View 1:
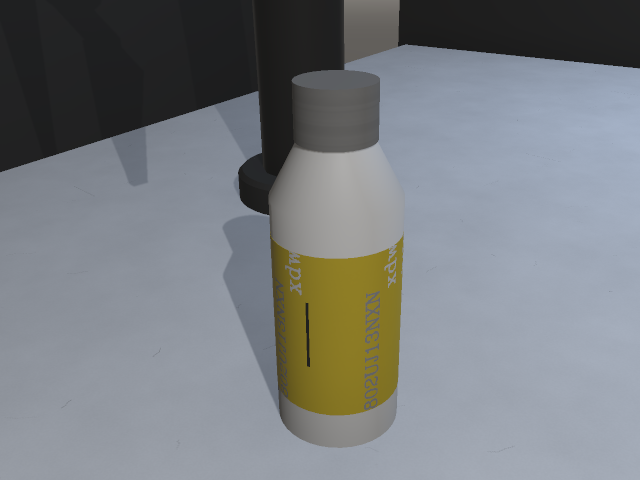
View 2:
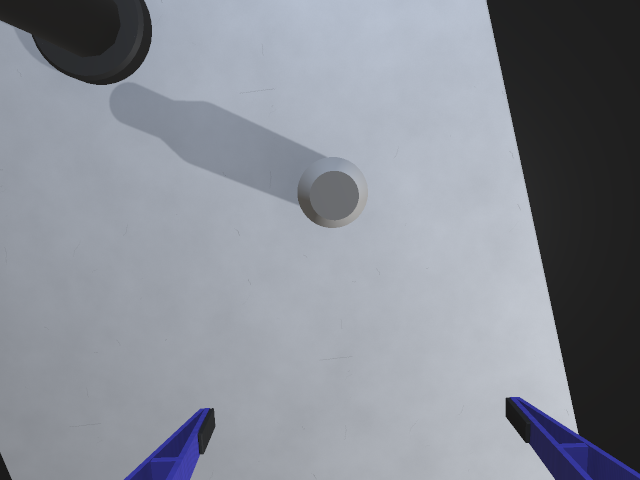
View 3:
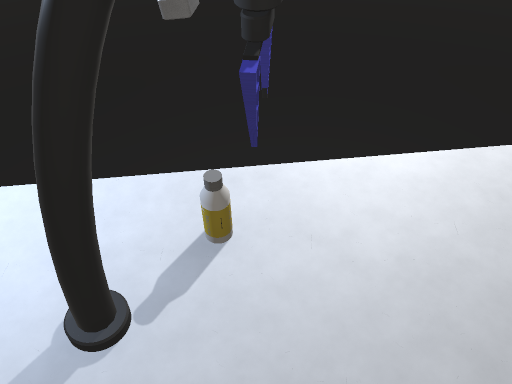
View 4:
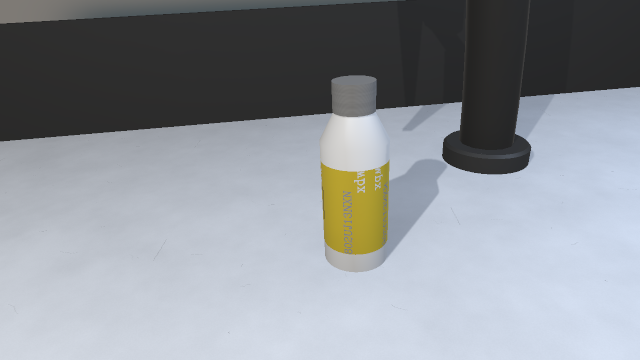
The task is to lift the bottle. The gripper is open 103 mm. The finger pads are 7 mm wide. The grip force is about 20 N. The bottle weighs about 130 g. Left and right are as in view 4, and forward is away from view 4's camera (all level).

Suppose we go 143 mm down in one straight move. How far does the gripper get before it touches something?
All the way
